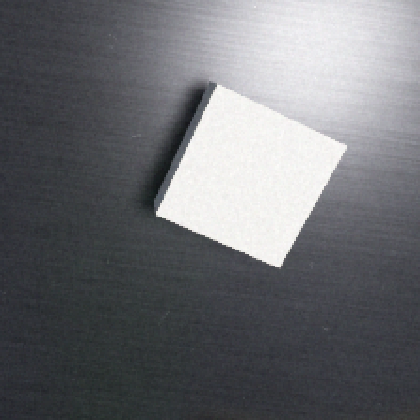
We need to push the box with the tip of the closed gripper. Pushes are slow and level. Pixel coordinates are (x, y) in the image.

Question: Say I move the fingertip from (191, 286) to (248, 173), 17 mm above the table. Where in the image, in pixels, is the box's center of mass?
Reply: (245, 175)

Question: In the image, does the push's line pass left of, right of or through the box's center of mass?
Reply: Through it

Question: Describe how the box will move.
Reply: It slides along with almost no turn.
